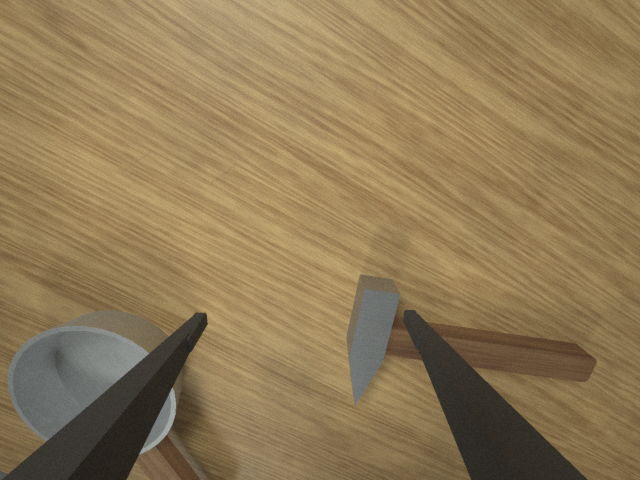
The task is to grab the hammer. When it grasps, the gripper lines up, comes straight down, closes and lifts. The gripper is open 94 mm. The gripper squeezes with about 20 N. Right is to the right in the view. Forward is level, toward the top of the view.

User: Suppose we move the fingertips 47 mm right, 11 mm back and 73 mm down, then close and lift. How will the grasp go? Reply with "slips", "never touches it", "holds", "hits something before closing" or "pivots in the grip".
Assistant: slips

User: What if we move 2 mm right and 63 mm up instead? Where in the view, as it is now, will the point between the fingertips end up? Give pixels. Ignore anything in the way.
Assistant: (305, 428)

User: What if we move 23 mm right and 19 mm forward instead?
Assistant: (355, 281)
